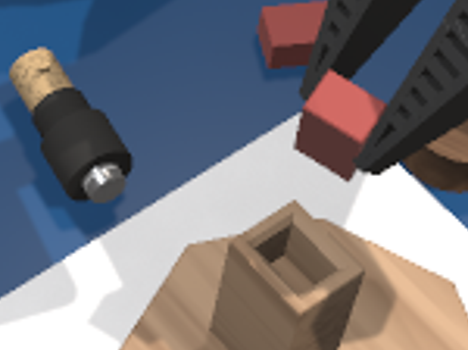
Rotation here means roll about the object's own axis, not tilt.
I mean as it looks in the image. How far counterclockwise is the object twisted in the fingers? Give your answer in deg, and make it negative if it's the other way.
26.3
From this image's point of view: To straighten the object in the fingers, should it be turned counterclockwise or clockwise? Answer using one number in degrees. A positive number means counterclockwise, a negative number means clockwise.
-26.3
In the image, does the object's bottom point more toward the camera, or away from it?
Away
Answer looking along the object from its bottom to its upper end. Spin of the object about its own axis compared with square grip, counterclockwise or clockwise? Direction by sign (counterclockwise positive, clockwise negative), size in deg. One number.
-26.3
